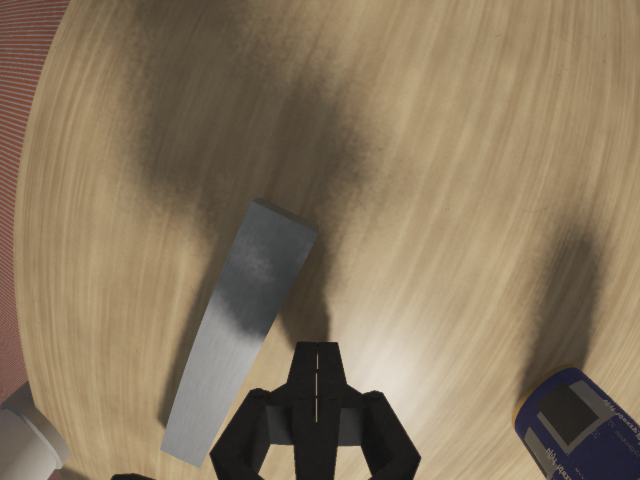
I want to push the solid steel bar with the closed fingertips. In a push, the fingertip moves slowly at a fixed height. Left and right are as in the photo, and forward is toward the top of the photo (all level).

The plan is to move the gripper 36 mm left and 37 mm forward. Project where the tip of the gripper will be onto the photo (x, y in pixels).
(234, 287)

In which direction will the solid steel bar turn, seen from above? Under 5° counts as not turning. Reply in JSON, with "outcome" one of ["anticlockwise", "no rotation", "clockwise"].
{"outcome": "anticlockwise"}

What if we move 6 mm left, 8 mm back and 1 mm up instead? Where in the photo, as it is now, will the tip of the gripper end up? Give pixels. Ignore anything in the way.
(304, 375)

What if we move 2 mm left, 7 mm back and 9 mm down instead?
(312, 362)

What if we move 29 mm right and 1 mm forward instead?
(378, 357)
